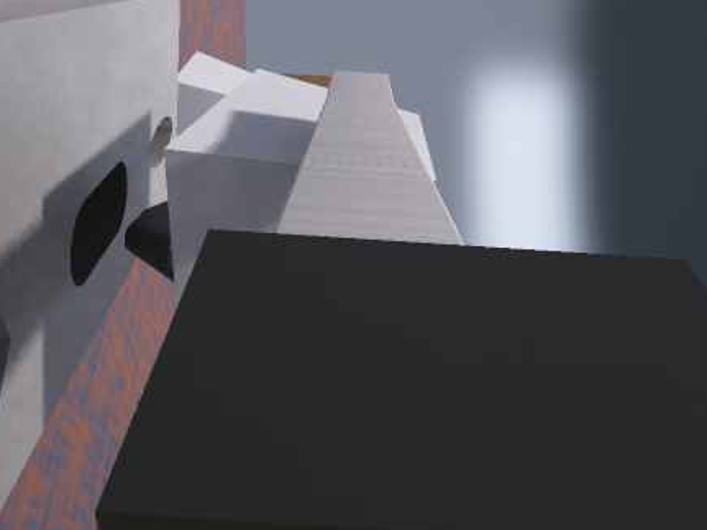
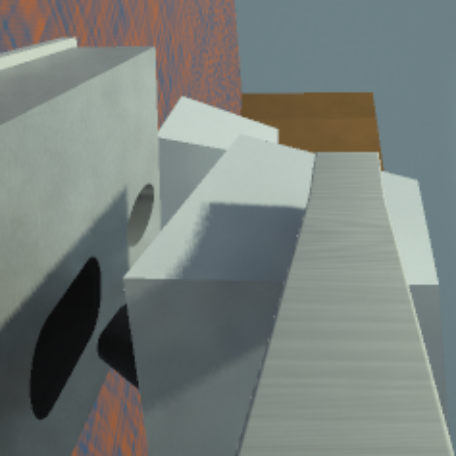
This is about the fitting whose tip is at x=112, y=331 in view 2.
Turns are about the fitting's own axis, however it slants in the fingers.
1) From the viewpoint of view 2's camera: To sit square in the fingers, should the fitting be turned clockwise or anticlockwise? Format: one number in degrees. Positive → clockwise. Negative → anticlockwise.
-10
